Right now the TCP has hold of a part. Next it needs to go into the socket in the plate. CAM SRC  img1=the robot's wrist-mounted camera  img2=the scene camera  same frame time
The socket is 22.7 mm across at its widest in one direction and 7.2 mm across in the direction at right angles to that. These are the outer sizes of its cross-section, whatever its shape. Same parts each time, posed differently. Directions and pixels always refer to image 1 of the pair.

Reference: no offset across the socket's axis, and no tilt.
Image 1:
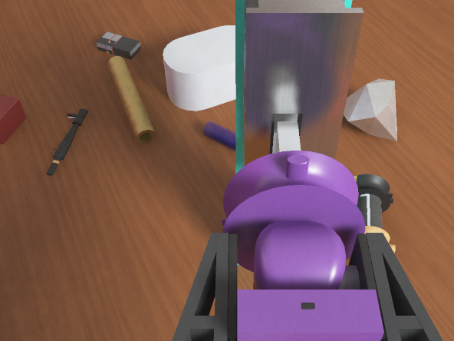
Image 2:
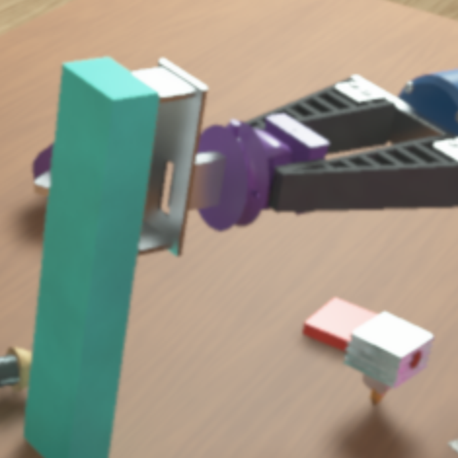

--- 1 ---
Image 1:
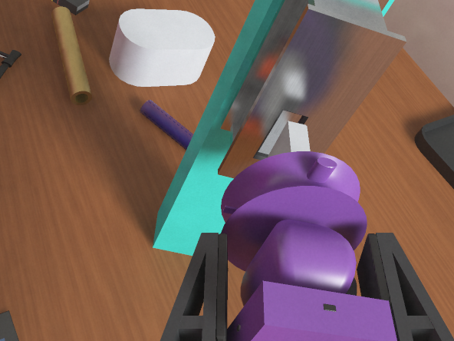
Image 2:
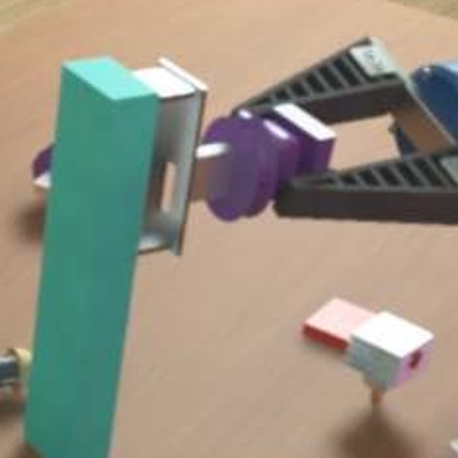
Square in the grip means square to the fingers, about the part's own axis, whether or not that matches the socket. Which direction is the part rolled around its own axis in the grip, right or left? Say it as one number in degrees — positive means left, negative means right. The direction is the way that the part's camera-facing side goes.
-18

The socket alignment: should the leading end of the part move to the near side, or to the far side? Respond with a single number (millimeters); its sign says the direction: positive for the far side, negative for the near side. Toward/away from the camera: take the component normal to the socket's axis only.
+2.9

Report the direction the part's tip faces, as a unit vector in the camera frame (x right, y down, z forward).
[0.00, -0.70, 0.71]
